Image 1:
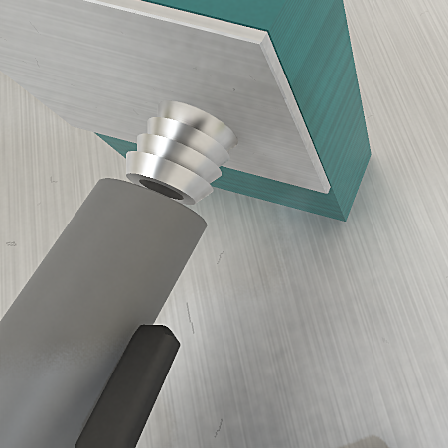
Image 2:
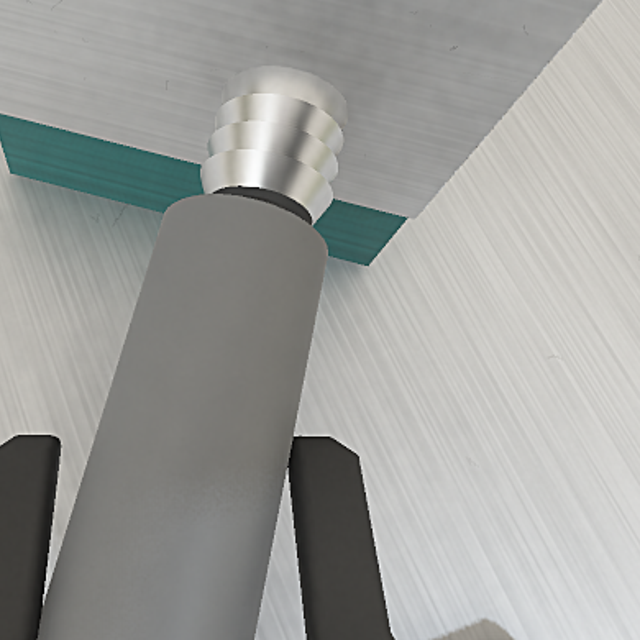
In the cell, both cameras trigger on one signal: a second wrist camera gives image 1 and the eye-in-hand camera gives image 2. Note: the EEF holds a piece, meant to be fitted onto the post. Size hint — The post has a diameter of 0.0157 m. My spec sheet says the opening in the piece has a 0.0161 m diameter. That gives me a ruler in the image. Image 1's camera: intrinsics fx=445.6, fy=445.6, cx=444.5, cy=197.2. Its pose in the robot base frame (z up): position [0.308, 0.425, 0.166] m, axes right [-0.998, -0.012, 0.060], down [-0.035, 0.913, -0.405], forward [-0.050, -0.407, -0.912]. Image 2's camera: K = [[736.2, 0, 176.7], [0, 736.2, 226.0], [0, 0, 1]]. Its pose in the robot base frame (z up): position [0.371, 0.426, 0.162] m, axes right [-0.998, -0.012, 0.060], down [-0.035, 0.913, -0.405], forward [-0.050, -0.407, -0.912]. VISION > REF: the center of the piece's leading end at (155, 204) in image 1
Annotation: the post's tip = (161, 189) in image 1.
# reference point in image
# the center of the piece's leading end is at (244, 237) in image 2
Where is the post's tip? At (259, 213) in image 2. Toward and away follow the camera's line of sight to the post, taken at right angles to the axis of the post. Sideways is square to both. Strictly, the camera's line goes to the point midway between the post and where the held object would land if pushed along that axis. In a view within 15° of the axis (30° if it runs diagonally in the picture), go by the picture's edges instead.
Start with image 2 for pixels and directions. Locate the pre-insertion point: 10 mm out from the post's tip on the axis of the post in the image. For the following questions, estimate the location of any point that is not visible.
(240, 293)
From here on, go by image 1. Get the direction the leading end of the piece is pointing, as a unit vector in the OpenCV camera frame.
[0.26, -0.86, 0.43]
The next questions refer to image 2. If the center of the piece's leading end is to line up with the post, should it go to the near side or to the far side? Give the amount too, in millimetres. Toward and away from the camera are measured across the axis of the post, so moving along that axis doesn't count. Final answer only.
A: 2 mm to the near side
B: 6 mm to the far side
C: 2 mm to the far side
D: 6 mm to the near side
A
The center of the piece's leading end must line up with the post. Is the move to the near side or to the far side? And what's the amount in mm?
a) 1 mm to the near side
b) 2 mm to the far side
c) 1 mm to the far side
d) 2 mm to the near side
d
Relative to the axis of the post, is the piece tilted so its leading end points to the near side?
No
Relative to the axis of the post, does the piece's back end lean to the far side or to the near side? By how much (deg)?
Near side, 2°
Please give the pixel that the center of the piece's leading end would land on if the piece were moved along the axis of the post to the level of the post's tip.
(248, 218)
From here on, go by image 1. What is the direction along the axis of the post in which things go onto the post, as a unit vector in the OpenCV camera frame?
[0.25, -0.88, 0.41]
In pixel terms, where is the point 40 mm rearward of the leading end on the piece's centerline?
(14, 432)
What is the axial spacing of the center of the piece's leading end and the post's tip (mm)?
2 mm
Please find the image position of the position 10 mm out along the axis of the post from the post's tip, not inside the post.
(133, 238)
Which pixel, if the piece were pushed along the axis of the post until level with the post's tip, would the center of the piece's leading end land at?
(162, 192)
